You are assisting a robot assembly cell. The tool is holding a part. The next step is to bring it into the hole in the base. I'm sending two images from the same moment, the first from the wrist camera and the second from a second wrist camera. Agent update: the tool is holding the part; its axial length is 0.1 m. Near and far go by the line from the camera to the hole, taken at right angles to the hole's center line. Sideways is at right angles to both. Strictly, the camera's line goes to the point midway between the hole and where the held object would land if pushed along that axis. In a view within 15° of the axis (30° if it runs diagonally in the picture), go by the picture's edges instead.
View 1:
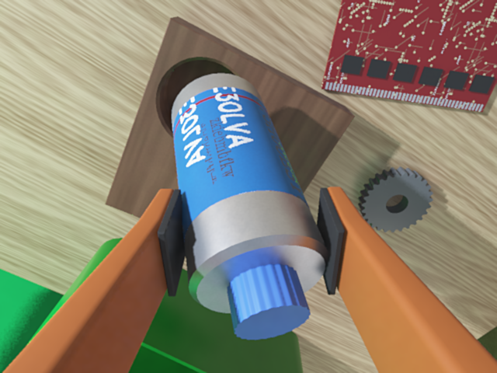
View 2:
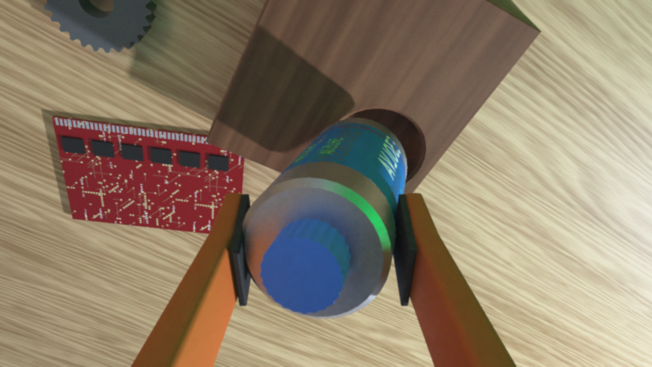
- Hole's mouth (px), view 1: [203, 107]
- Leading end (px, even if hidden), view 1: [218, 113]
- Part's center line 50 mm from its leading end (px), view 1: [238, 191]
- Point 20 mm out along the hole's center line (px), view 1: [198, 119]
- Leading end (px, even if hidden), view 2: [357, 165]
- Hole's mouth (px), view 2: [374, 153]
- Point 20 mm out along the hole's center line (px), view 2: [378, 179]
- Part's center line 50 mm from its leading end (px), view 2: [337, 205]
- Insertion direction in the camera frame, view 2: [0.00, -0.60, 0.80]
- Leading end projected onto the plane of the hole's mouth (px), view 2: [356, 152]
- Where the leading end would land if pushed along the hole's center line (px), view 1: [219, 107]
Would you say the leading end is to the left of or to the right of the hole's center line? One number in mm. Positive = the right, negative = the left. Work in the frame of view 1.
8
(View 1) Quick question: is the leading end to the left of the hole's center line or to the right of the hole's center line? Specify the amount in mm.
Right, 8 mm
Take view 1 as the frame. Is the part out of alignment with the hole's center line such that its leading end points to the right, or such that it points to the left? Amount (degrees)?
Left, 18 degrees
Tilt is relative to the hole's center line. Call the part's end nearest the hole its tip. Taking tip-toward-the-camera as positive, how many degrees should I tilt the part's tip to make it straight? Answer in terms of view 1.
-13 degrees
